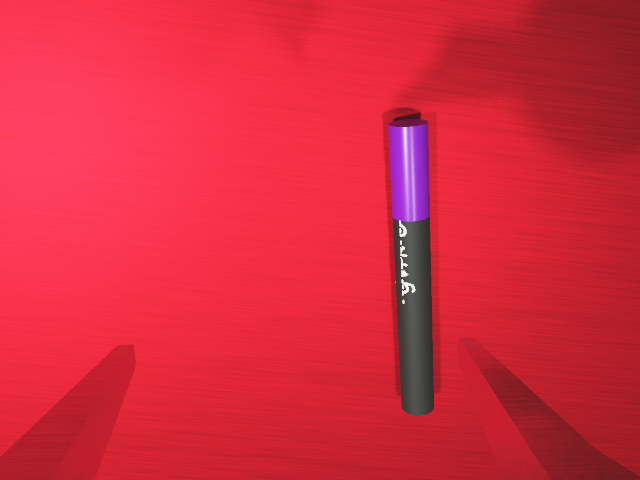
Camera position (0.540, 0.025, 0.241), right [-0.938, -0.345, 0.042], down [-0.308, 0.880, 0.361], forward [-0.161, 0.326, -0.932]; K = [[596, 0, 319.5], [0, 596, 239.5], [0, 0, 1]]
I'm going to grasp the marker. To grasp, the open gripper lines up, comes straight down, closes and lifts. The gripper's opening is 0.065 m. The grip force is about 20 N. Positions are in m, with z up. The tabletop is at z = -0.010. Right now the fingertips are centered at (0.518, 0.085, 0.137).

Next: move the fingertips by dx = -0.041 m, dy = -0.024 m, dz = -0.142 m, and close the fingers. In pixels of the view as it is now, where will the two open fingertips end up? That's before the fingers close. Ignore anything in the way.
(330, 151) and (483, 150)

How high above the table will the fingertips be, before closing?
0.005 m

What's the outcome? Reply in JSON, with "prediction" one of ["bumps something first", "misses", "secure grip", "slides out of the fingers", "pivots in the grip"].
{"prediction": "secure grip"}

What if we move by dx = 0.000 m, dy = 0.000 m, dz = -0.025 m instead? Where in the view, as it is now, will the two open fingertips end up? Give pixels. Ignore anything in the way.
(160, 297) and (431, 293)

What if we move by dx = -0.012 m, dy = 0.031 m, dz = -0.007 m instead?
(160, 461) and (439, 453)
